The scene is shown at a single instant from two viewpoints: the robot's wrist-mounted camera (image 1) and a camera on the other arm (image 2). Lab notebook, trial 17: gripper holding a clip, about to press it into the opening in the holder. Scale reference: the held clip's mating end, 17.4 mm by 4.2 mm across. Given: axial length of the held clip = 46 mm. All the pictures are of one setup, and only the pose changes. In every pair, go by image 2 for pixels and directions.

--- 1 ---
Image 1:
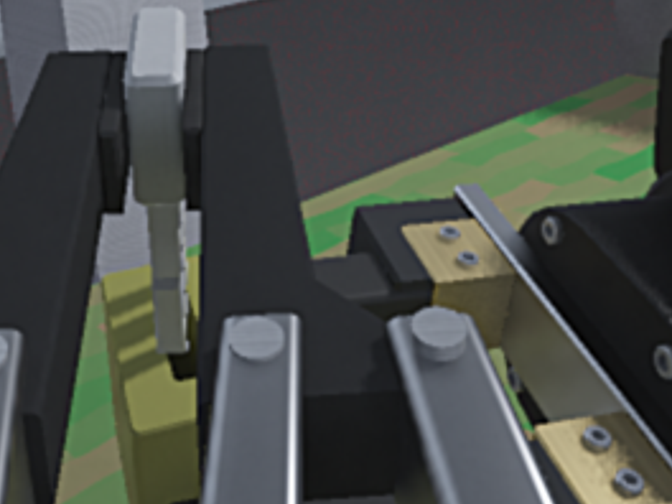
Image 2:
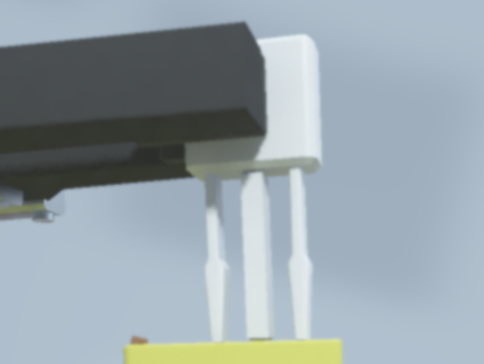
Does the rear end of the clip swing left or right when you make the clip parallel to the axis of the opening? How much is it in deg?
0°
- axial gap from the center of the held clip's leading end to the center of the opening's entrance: 0.2 mm

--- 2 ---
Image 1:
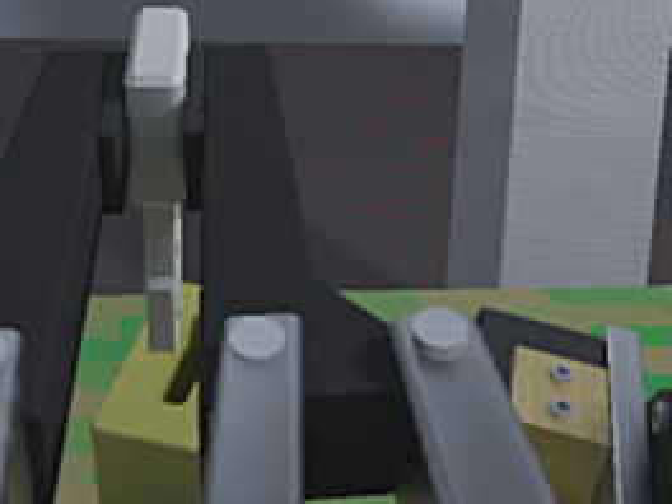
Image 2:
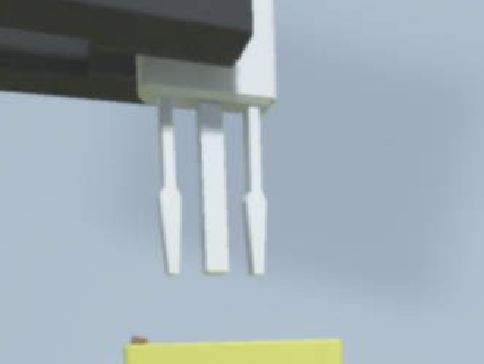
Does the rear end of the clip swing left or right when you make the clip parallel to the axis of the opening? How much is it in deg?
0°
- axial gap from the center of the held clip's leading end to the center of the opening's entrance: 11.2 mm

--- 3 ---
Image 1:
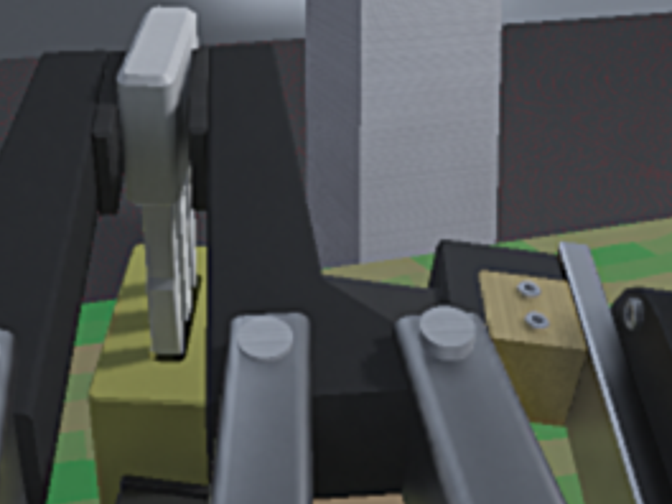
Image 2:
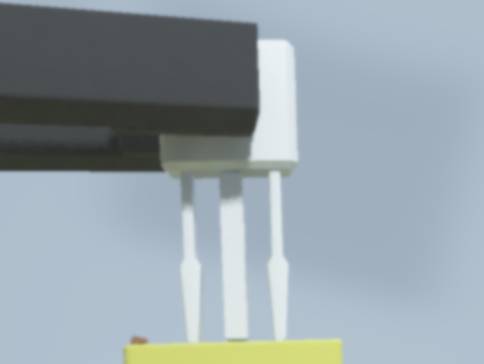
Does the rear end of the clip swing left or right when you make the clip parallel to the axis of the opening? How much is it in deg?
0°
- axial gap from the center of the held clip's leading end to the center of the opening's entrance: 0.2 mm

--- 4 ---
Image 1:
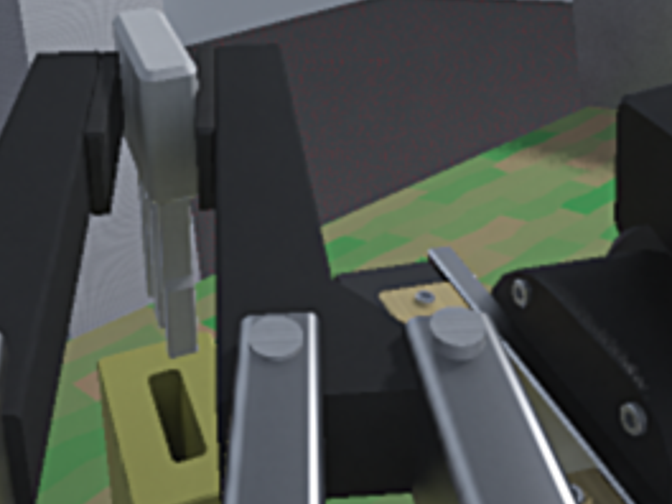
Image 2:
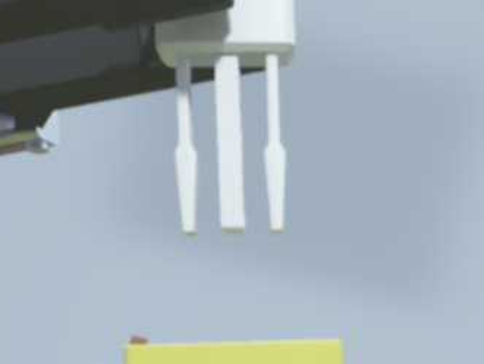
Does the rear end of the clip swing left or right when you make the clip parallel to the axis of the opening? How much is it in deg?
0°
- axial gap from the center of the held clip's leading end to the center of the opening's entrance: 17.6 mm

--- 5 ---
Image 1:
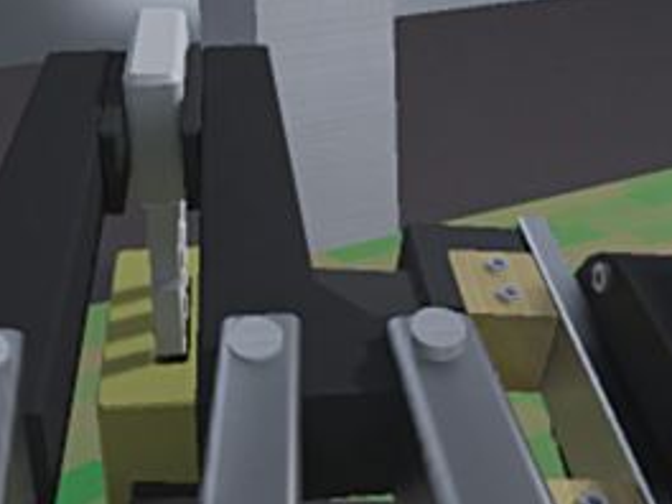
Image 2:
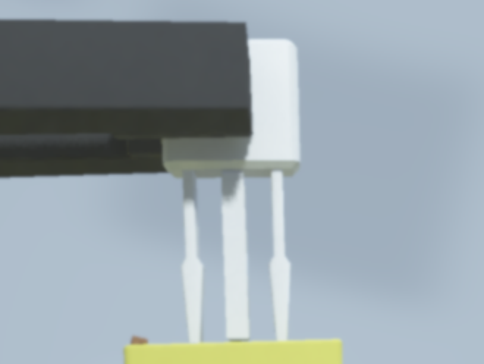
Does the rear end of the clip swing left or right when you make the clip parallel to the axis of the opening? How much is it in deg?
0°
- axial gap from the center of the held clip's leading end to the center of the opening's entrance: 0.2 mm
